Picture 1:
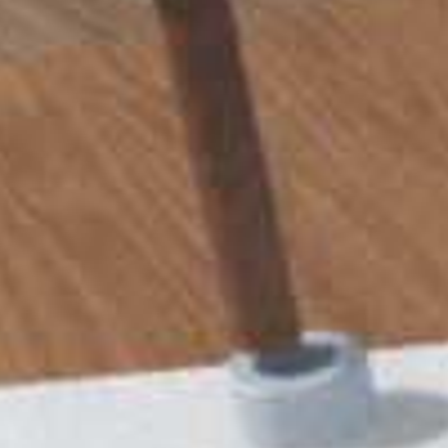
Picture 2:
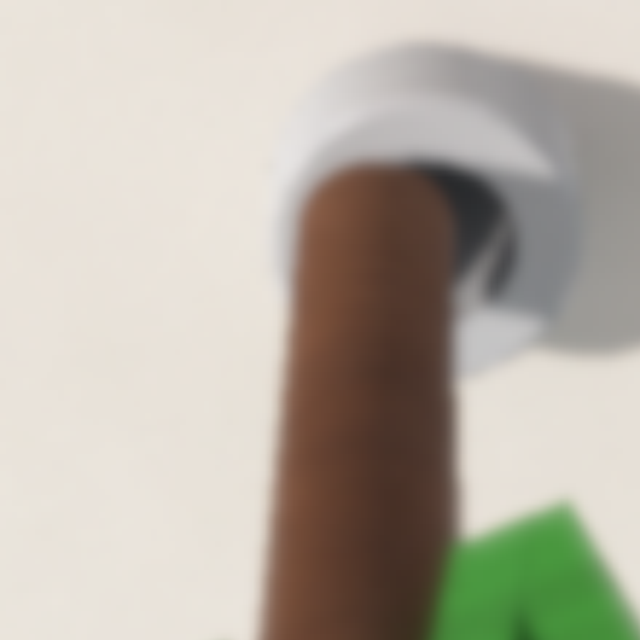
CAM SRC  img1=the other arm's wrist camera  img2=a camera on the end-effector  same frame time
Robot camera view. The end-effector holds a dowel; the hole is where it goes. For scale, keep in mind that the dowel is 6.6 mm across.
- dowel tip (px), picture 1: (268, 341)
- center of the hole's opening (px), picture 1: (294, 360)
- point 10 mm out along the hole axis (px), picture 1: (273, 260)
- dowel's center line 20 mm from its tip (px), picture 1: (222, 134)
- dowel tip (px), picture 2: (374, 232)
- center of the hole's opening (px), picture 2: (426, 245)
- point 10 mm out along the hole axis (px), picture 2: (428, 350)
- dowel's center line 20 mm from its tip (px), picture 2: (368, 443)
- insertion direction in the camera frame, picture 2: [-0.10, -0.32, 0.94]
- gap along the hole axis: 1.6 mm
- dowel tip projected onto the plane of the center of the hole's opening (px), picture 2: (374, 217)
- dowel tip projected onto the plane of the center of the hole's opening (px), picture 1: (271, 357)

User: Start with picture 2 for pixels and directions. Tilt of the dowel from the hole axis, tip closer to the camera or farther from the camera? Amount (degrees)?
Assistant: 2 deg farther

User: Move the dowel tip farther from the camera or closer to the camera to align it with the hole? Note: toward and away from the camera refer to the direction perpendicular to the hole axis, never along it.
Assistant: farther

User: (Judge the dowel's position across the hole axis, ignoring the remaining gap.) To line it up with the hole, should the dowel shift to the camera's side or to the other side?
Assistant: the other side

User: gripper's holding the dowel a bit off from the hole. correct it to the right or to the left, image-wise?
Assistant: to the right

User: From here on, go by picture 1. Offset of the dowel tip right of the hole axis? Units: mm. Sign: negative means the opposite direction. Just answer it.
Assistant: -2.0

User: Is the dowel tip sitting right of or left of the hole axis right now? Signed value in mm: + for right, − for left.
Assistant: -2.0

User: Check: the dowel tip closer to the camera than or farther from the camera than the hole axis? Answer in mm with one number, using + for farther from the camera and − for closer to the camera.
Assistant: 1.5
